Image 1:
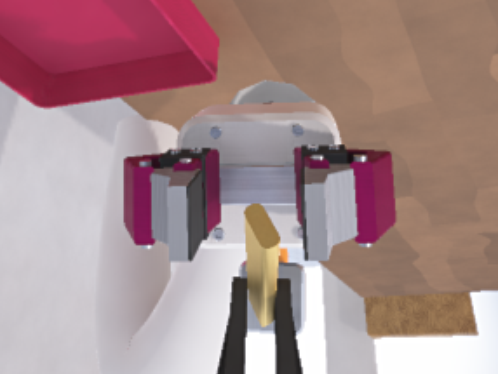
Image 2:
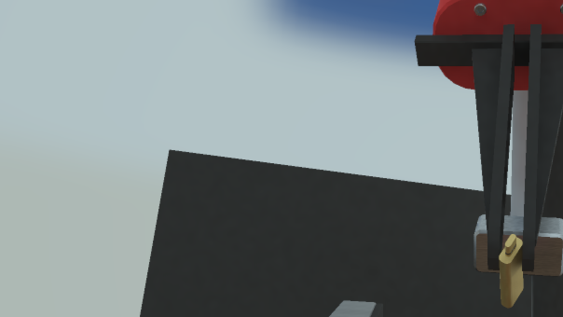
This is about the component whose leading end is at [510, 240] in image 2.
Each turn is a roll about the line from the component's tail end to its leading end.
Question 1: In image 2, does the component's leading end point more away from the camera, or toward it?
Toward
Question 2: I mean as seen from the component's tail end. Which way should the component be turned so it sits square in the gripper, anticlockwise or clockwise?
Clockwise
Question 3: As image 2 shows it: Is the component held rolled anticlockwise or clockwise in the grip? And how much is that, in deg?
Clockwise, 28°
